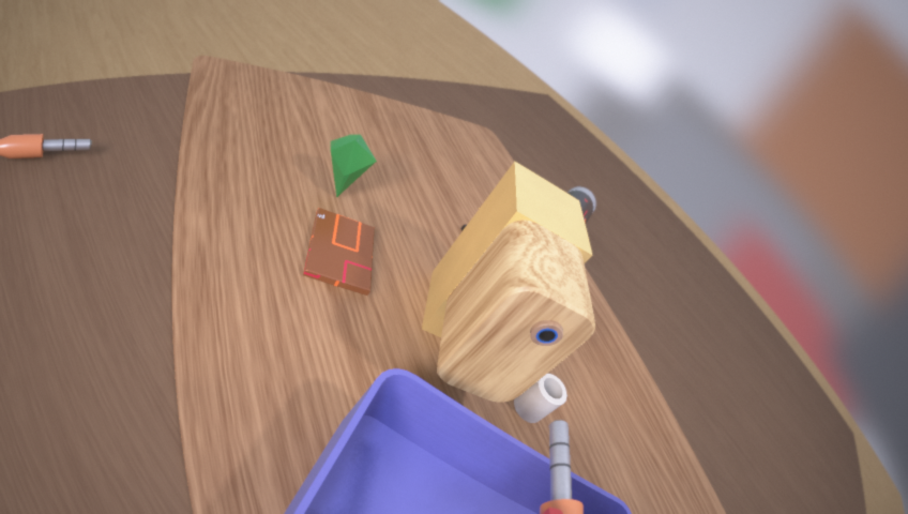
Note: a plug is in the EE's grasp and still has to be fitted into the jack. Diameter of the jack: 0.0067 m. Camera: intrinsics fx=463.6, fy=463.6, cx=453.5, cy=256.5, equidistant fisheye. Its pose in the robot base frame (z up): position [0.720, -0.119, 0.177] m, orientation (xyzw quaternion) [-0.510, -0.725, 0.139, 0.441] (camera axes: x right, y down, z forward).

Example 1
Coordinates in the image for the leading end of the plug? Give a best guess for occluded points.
[558, 423]
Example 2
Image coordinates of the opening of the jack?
[547, 335]
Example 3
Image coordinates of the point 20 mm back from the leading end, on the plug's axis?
[560, 477]
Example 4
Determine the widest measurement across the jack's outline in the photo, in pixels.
17
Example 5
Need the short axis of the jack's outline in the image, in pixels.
11
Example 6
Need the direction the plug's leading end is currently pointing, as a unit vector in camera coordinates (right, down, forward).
[0.10, -0.62, 0.78]
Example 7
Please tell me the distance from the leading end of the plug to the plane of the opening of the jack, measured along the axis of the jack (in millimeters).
41.3
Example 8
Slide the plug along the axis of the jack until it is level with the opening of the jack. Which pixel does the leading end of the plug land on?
[552, 332]
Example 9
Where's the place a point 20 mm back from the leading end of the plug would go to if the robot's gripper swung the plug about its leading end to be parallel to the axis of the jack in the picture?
[561, 477]
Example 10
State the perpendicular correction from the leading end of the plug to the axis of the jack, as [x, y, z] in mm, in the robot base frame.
[0.0, -0.3, -2.8]
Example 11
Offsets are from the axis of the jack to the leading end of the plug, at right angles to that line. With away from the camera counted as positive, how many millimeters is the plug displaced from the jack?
-1.9 mm
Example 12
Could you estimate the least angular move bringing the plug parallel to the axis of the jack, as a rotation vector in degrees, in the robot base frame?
[0, 0, 0]
